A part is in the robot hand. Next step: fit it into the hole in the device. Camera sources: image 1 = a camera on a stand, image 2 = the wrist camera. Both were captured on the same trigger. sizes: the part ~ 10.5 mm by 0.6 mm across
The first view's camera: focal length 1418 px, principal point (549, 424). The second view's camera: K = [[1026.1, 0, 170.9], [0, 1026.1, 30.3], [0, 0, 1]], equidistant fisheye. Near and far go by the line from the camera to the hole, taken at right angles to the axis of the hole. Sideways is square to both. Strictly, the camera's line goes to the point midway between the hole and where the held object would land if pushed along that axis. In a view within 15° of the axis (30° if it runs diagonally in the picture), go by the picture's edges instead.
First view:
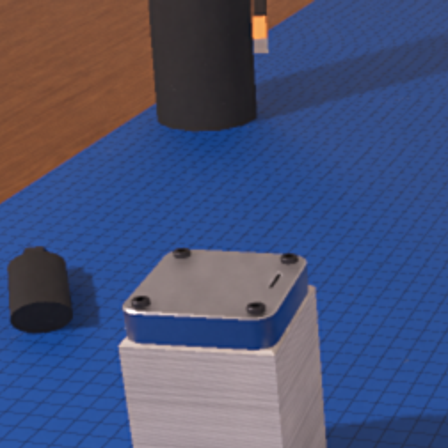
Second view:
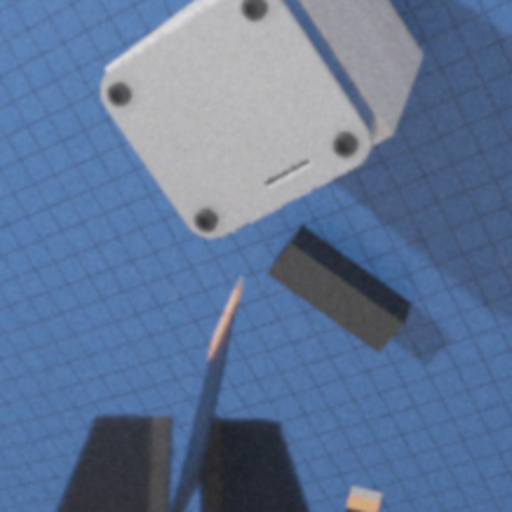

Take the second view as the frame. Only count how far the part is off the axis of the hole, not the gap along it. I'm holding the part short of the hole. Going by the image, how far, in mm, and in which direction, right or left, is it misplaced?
3.3 mm, right
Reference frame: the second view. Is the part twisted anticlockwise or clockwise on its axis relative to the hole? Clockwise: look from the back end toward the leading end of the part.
anticlockwise
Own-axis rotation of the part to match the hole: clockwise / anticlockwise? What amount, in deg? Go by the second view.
clockwise, 35°
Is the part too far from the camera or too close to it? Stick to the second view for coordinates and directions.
Too close to the camera, by 9.1 mm.
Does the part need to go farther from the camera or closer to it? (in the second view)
Farther from the camera, by 9.1 mm.
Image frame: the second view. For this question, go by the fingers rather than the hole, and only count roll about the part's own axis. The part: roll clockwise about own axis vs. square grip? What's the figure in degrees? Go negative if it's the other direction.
20
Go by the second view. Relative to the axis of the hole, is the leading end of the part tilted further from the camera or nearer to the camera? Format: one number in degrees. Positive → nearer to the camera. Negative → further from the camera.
-14
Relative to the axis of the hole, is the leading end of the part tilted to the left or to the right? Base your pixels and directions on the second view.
left
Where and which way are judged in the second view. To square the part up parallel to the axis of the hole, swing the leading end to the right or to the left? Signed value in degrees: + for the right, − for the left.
6
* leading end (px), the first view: (261, 53)
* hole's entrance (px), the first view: (274, 279)
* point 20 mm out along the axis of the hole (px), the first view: (269, 217)
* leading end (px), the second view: (229, 306)
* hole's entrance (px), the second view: (286, 173)
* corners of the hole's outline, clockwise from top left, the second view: (264, 182), (306, 159), (309, 164), (267, 187)
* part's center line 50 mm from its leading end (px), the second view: (190, 473)
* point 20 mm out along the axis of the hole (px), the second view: (262, 213)
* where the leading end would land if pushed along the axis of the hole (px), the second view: (319, 147)
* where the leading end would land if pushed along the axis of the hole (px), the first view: (278, 267)
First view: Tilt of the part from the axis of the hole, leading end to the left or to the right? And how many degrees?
left, 3°
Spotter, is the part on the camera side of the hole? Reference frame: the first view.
No
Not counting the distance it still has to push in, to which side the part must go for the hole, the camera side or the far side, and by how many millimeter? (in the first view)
To the camera side, 9.6 mm.
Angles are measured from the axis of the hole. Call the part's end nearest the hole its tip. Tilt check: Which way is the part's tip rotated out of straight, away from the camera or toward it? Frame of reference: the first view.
The tip is rotated 15° toward the camera.
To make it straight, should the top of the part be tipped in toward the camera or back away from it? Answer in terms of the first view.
It should be tipped 15 degrees in toward the camera.
